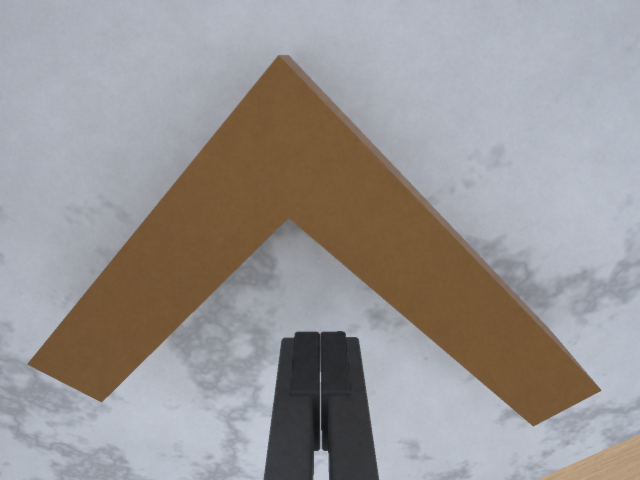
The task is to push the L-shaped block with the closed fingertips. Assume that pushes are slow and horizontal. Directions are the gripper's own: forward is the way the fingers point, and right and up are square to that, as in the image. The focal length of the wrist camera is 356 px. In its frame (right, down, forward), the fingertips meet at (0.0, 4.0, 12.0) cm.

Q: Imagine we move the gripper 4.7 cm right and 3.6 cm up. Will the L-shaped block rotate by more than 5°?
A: Yes

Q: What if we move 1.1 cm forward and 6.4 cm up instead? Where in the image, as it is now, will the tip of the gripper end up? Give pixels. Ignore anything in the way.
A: (318, 161)

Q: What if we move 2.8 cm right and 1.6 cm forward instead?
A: (394, 327)

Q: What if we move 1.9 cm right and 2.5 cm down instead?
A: (372, 409)

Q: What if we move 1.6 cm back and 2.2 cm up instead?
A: (320, 346)
